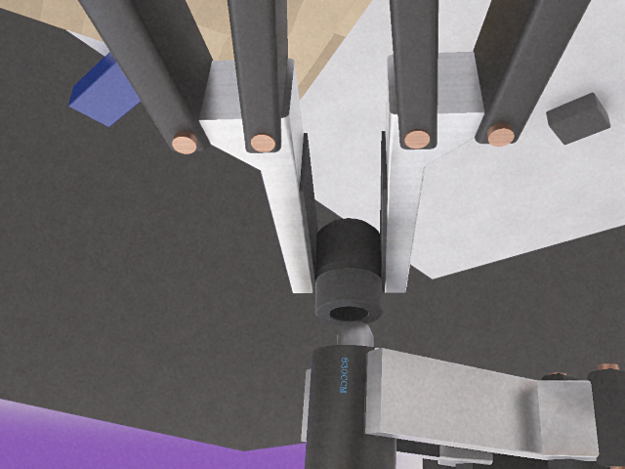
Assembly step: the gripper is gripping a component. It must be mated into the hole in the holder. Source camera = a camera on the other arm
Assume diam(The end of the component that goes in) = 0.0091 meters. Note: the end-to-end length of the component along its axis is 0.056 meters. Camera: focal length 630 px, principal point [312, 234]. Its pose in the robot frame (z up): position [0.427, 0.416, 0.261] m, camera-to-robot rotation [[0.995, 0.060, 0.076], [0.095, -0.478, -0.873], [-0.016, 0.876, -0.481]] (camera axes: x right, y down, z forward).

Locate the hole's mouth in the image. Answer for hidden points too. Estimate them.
[348, 314]
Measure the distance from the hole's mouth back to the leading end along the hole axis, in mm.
2
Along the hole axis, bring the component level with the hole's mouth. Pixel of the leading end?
[355, 317]
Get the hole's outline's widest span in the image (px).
38
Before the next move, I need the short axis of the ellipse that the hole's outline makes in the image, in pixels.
15
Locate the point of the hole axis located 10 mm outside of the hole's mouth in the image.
[349, 352]
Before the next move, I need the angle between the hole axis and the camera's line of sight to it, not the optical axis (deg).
68
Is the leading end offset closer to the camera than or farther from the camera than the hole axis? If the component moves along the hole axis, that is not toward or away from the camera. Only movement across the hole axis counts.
farther
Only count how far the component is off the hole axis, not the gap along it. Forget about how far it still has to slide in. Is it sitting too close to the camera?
No
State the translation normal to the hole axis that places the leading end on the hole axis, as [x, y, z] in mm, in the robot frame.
[-2.0, 2.0, 0.0]
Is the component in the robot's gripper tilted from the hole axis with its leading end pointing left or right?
right
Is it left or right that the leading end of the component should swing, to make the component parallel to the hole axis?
left
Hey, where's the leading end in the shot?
[355, 325]
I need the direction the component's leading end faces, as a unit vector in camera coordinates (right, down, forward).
[0.07, -0.91, 0.41]
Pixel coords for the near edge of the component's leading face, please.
[355, 321]
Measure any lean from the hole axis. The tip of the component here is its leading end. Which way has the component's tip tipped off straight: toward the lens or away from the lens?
Toward the lens, by 5°.
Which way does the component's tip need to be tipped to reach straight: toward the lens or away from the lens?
Away from the lens, by 5°.
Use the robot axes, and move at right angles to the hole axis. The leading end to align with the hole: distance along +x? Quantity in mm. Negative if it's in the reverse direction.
-2
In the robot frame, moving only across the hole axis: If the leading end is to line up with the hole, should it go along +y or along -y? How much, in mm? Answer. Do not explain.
2 mm +y
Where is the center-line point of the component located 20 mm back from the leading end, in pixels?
[352, 406]
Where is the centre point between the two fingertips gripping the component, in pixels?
[338, 397]
